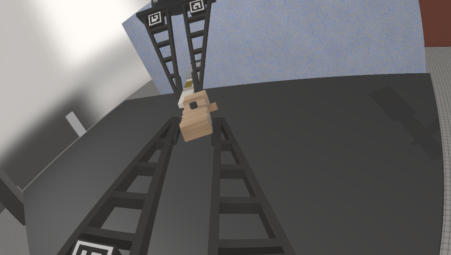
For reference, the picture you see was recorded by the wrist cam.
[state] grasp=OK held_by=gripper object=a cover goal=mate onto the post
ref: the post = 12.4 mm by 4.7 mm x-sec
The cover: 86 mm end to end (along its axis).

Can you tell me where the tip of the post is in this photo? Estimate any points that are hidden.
(184, 104)

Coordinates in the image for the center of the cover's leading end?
(196, 99)

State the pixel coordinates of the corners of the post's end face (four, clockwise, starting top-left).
(177, 104), (190, 101), (191, 105), (179, 108)

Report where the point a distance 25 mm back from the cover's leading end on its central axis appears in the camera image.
(196, 105)

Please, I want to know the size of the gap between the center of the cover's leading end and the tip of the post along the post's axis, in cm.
0.3

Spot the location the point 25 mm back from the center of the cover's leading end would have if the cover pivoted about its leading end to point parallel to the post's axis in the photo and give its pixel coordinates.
(193, 113)

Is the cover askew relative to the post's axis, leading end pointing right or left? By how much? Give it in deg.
2° left

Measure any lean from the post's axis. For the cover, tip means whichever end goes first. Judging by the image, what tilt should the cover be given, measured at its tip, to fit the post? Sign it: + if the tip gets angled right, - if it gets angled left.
2°

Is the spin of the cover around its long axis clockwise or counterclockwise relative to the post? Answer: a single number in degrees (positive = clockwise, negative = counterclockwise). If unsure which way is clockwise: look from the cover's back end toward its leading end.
-4

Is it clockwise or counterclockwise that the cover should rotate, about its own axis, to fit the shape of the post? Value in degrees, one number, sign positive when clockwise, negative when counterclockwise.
4

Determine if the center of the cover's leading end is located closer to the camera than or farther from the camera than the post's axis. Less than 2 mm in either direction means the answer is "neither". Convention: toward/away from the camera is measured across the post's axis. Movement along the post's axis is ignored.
Closer

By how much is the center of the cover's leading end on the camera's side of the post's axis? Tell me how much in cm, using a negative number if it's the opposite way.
1.0

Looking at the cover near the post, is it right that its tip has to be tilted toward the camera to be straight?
Yes

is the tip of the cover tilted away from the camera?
yes

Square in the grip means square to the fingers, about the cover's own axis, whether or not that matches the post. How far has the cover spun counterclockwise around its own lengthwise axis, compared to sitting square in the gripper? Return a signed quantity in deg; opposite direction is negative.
18

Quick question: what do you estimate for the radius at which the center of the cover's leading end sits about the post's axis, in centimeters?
1.4
